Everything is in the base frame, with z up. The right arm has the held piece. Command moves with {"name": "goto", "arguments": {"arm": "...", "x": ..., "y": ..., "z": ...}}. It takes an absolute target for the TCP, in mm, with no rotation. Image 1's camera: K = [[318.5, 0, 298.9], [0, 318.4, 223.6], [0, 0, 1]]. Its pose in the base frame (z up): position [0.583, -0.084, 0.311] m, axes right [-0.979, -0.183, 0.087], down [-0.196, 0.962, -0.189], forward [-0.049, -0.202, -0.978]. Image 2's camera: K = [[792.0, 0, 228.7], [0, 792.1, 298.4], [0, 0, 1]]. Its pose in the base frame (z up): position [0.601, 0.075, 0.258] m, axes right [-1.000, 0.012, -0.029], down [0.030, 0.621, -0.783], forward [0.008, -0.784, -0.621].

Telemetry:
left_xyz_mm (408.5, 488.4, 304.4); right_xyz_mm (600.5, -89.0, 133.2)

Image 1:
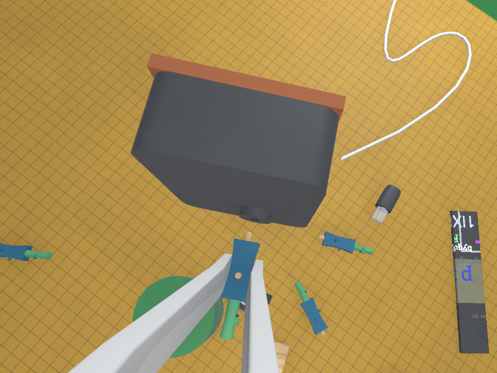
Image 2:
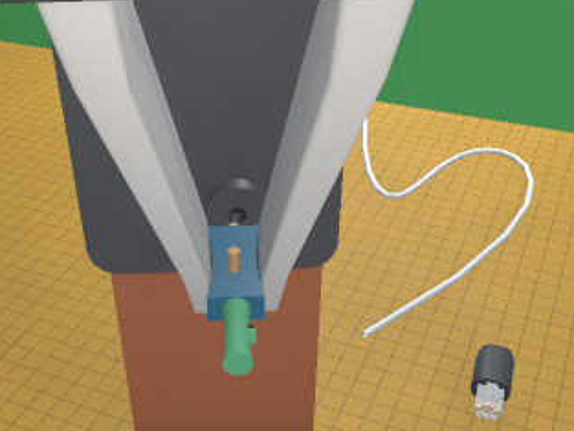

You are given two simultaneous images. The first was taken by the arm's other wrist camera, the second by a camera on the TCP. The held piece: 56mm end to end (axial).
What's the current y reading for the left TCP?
488.4 mm

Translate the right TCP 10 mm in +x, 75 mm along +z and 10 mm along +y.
{"name": "goto", "arguments": {"arm": "right", "x": 610.5, "y": -79.0, "z": 208.2}}
